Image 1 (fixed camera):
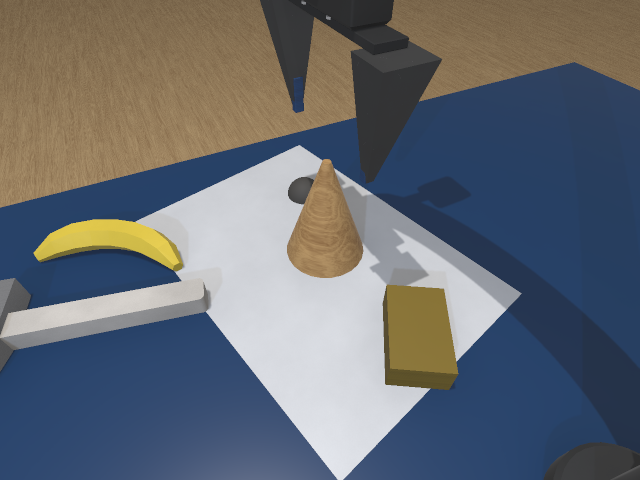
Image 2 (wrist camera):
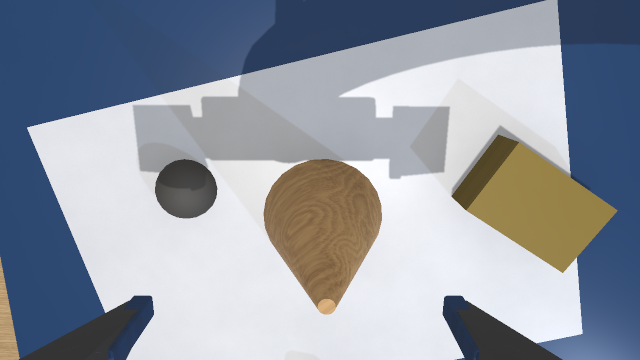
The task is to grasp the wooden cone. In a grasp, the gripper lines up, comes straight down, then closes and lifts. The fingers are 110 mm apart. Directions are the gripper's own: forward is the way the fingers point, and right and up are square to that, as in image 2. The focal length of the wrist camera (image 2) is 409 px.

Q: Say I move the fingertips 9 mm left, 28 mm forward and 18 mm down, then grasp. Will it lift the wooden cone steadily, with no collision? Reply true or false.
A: false

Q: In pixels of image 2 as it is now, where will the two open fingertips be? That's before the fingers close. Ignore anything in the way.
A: [160, 306] and [401, 306]

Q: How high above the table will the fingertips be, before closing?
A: 89 mm
